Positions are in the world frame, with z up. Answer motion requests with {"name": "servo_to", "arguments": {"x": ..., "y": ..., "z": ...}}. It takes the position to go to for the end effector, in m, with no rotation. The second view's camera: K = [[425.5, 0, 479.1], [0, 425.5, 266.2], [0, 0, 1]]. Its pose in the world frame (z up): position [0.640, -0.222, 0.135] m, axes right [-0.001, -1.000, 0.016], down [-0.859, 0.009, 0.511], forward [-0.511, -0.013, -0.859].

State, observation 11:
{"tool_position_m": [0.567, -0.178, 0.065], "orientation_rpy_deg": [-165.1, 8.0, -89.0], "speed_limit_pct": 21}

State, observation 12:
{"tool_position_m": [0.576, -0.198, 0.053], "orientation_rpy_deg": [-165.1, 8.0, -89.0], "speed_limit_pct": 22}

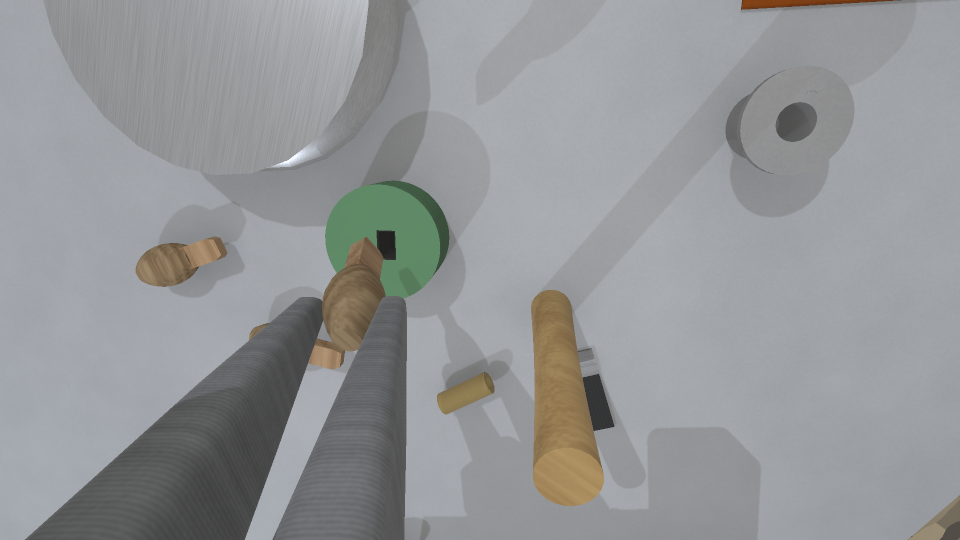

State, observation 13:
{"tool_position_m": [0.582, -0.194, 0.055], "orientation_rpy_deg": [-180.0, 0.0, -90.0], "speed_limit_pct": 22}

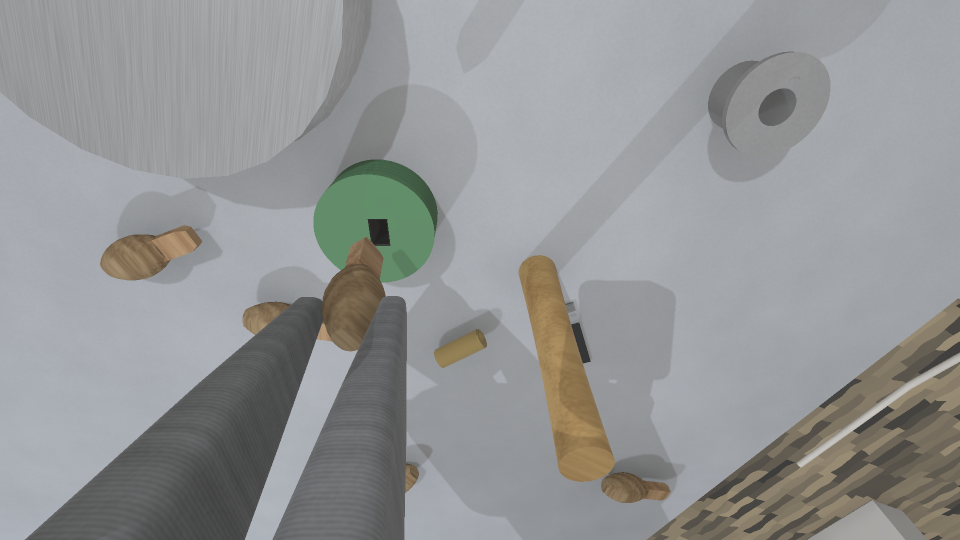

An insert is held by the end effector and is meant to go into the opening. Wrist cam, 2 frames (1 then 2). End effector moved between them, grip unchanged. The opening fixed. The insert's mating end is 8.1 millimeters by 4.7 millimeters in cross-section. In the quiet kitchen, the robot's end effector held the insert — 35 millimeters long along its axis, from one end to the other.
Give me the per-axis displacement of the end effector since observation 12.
[0.006, 0.004, 0.002]

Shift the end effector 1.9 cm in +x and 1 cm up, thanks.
{"name": "servo_to", "arguments": {"x": 0.601, "y": -0.194, "z": 0.065}}
